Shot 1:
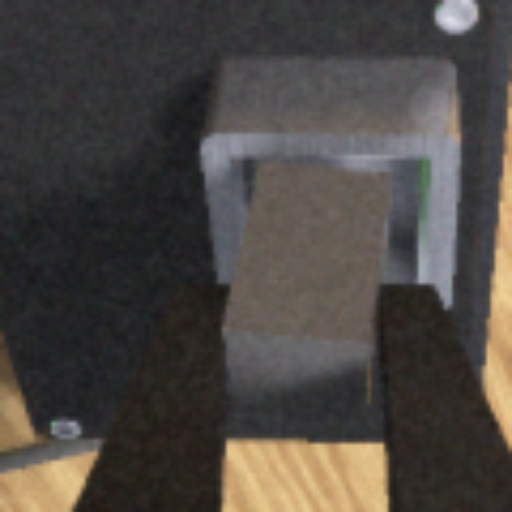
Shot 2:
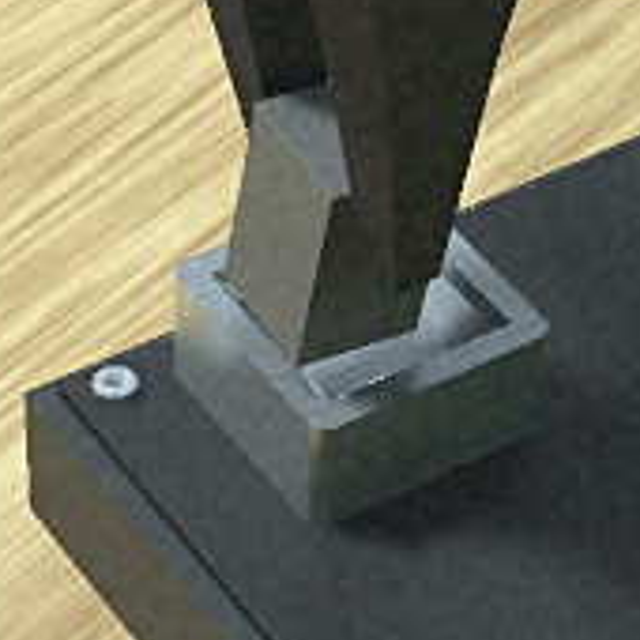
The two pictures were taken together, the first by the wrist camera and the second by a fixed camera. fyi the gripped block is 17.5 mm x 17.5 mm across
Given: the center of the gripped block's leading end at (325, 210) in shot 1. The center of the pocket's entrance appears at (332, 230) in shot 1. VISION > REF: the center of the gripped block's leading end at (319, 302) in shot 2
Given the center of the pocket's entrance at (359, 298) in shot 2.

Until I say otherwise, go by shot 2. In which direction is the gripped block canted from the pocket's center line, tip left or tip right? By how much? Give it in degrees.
7 degrees left
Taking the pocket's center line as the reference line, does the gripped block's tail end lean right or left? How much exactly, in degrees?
7 degrees right
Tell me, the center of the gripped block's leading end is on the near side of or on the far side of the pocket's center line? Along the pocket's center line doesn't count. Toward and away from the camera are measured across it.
near side
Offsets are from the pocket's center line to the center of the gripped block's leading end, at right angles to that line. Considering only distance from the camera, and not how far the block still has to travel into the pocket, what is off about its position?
It is too close to the camera
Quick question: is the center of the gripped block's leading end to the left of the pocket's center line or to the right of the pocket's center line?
left
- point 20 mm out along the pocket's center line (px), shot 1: (327, 336)
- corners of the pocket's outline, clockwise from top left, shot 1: (240, 164), (420, 164), (417, 290), (253, 289)
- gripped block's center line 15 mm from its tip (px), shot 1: (310, 297)
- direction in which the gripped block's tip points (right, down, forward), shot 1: [0.13, -0.77, 0.63]
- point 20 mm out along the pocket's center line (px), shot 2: (366, 174)
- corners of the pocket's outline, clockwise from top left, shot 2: (223, 276), (385, 209), (496, 320), (331, 392)
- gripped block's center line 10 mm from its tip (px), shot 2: (332, 243)
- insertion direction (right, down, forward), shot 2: [0.00, 0.68, 0.74]
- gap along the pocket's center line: 0.30 cm
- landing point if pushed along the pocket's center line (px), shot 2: (318, 320)
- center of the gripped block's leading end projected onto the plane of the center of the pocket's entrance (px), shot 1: (326, 195)
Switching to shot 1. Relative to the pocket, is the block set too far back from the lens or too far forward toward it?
Too far forward toward the lens, 6.5 mm.
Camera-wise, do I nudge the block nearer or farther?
farther
